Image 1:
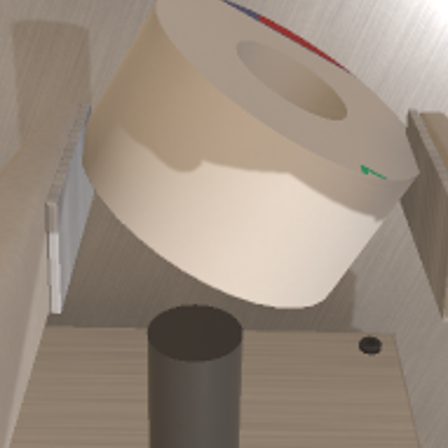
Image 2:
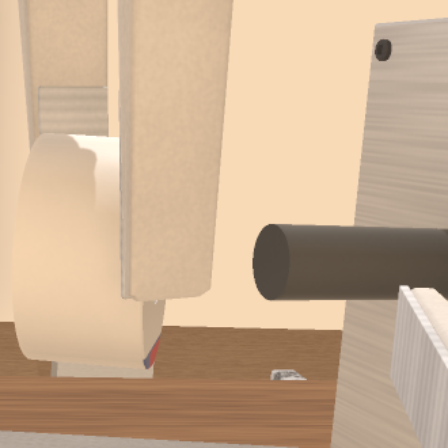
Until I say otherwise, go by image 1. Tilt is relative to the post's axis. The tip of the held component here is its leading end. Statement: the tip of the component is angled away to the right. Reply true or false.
false
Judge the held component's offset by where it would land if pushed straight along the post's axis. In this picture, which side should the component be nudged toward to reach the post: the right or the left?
It should be nudged toward the left.
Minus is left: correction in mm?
-1.6 mm
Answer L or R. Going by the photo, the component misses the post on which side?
R
